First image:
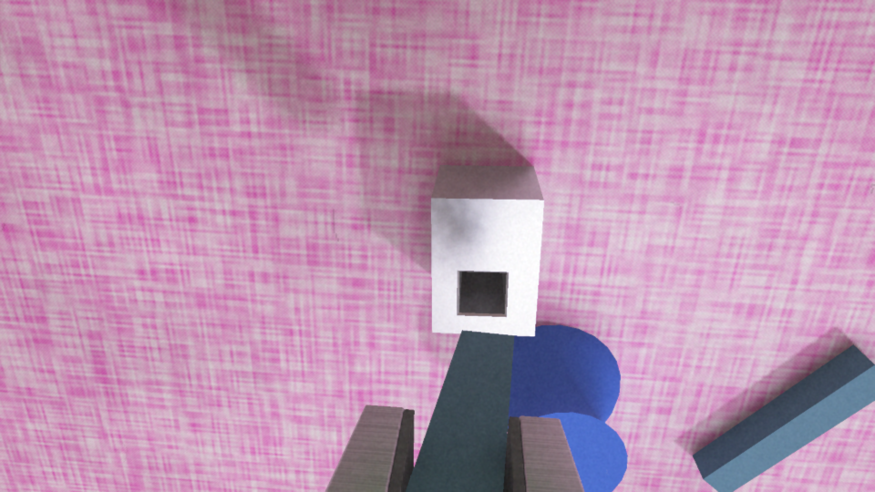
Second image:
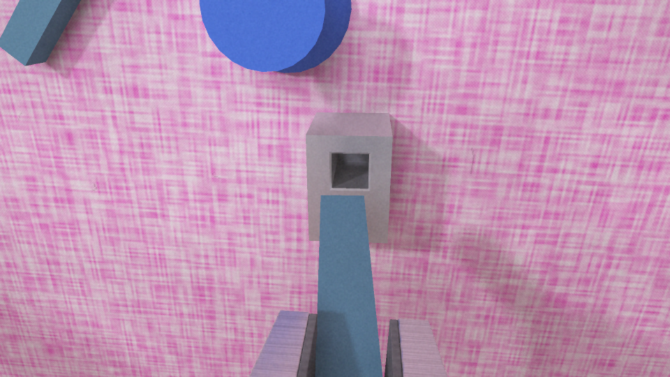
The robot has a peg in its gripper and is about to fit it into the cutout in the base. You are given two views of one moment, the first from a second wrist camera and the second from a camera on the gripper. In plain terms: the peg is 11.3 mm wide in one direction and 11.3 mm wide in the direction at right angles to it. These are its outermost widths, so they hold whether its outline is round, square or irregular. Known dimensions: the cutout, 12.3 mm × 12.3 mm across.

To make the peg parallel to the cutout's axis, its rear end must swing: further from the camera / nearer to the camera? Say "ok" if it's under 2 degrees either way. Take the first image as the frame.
further
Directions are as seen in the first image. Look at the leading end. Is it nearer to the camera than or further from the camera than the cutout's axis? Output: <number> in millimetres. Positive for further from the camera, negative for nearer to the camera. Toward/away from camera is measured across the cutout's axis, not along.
-0.2
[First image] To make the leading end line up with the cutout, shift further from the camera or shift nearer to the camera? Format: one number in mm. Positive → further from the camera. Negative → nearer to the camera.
0.2
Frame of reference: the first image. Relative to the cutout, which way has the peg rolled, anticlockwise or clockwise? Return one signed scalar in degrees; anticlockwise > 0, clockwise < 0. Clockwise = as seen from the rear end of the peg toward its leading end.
-2
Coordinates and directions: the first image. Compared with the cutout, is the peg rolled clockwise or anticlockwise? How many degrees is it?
clockwise, 2 degrees
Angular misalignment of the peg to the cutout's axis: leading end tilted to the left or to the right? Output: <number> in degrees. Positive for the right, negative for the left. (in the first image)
4
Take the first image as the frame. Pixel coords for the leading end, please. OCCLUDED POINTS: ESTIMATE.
(486, 357)
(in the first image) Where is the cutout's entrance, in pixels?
(482, 294)
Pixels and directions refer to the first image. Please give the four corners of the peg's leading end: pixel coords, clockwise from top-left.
(461, 329), (514, 335), (510, 384), (458, 378)
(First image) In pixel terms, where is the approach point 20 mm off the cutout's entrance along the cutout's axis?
(482, 333)
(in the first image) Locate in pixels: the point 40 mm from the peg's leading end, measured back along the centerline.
(467, 453)
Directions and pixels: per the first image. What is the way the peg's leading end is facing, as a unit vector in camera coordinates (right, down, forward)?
[0.15, -0.18, 0.97]
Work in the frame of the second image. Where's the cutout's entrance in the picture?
(350, 171)
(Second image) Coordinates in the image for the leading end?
(341, 212)
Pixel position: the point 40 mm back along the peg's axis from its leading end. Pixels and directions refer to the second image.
(345, 339)
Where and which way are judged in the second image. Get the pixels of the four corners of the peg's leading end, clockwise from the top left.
(320, 195), (364, 195), (361, 228), (320, 228)
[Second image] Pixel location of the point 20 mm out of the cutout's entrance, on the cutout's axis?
(347, 196)
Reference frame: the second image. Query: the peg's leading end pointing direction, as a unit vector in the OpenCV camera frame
[-0.01, -0.58, 0.82]
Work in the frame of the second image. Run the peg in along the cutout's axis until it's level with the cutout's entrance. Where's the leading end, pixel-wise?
(347, 172)
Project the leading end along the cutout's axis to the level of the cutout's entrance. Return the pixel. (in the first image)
(485, 293)
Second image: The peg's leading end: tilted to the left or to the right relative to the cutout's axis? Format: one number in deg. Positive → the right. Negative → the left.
-6
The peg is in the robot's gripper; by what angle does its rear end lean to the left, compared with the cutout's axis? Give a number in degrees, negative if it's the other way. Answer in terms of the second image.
-6
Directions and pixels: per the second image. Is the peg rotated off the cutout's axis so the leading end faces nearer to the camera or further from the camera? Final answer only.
nearer
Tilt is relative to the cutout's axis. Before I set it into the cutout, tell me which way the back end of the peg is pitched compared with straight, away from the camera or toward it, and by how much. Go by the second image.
Away from the camera by 12°
